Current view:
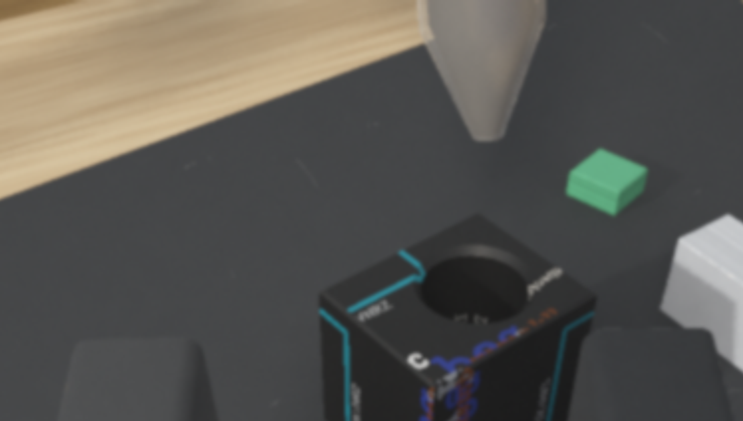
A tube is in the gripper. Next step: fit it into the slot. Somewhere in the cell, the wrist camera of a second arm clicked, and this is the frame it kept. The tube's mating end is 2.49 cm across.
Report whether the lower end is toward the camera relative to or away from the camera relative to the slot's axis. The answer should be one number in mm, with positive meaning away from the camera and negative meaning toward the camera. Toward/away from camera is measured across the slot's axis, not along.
-0.2
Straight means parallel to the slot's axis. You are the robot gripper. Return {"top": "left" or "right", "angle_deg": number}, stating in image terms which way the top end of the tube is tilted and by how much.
{"top": "left", "angle_deg": 8}
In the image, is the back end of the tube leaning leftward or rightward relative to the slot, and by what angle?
Leftward, 8°
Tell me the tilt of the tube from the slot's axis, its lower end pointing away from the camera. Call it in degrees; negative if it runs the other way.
-13
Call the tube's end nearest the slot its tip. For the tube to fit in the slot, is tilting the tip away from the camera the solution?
Yes
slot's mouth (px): (474, 283)
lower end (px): (487, 136)
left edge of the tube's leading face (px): (473, 137)
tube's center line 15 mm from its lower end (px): (484, 62)
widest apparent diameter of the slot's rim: 108 px
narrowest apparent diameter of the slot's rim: 68 px
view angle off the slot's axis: 51°
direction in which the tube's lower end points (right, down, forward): [0.11, 0.82, 0.57]
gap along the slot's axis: 38.9 mm
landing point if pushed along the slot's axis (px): (473, 283)
